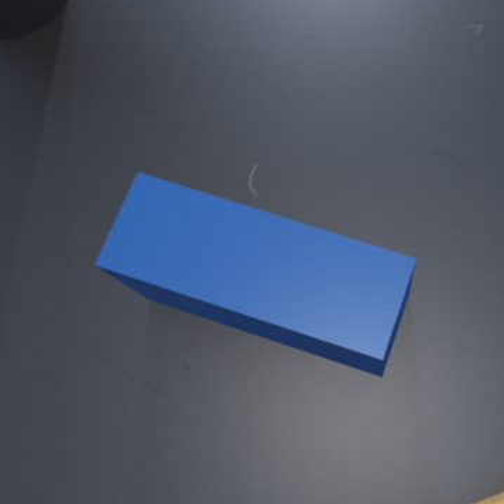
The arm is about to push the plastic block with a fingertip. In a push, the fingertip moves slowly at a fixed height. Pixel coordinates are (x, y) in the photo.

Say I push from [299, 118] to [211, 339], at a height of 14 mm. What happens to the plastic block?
It slides, and turns counterclockwise by about 55° (seen from above).
